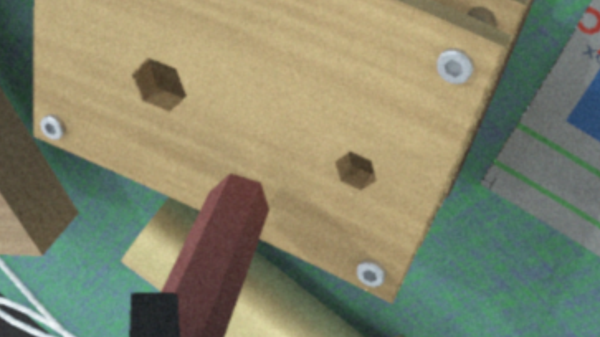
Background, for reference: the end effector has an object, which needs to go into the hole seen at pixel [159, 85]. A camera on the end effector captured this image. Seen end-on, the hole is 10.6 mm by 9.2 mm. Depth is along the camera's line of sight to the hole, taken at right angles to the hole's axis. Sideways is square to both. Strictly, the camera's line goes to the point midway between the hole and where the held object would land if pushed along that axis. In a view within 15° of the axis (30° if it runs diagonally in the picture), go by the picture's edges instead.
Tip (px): (239, 200)
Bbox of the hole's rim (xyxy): [133, 59, 184, 111]
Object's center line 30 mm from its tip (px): (195, 305)
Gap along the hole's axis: 9 mm
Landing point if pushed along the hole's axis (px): (263, 170)
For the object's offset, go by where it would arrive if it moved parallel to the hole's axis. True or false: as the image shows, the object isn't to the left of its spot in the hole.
True
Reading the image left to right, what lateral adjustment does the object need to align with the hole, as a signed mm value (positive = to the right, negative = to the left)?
-23 mm
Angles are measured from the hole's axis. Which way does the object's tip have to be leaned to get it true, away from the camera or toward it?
Toward
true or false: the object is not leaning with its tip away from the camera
false
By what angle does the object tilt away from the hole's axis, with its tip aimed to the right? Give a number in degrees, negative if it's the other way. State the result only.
-6.4
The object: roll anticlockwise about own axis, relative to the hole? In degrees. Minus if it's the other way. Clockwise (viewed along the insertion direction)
+0.3
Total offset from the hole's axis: 23 mm
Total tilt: 16.6 degrees
